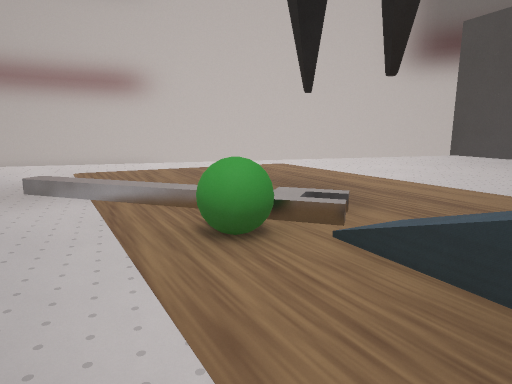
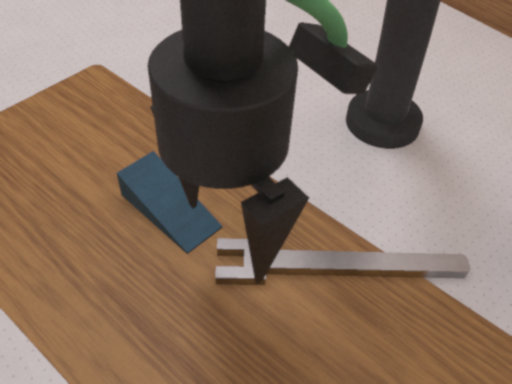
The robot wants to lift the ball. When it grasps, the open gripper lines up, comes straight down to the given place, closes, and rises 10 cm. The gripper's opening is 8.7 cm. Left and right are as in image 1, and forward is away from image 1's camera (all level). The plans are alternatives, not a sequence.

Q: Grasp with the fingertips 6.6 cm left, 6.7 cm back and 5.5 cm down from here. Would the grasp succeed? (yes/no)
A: yes

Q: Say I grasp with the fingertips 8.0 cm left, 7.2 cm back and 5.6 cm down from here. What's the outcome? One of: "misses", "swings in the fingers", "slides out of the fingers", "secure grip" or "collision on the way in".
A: slides out of the fingers

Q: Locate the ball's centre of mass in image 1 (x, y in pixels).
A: (235, 195)

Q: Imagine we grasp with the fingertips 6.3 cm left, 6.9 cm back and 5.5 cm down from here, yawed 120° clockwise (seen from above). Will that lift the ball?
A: Yes

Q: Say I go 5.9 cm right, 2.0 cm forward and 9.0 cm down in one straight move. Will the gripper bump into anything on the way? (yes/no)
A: yes

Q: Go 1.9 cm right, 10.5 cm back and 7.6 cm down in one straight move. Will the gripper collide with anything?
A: Yes.
